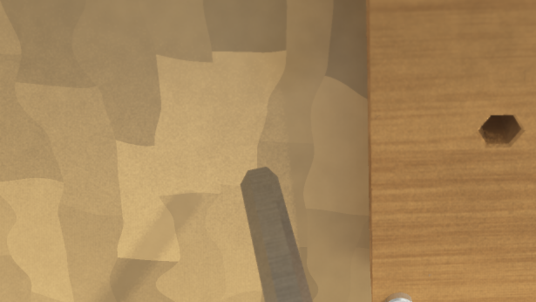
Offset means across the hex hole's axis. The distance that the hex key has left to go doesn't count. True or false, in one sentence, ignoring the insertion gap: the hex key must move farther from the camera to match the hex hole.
False, it must not move farther from the camera.
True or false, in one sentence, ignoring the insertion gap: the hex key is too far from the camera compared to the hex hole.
True, it is too far from the camera.
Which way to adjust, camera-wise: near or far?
Near.
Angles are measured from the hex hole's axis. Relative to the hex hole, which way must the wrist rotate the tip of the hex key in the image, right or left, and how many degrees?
Right, 15 degrees
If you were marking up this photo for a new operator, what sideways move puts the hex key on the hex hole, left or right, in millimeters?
Right, 42 mm
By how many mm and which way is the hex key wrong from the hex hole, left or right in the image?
42 mm left
